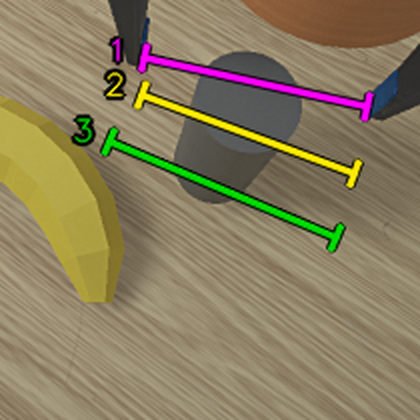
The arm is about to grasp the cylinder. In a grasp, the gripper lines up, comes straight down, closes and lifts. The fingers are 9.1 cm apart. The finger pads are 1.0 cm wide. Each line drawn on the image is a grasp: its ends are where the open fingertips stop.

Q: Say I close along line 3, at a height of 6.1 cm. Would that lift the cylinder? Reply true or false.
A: false
